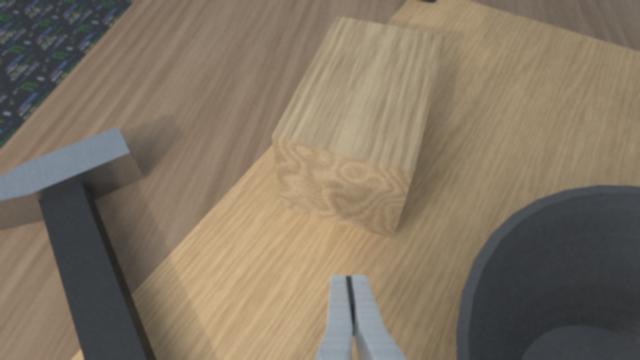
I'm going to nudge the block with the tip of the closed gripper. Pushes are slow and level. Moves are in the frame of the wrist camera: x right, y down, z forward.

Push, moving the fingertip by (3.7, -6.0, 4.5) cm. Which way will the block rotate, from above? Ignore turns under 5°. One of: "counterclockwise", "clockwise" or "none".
counterclockwise
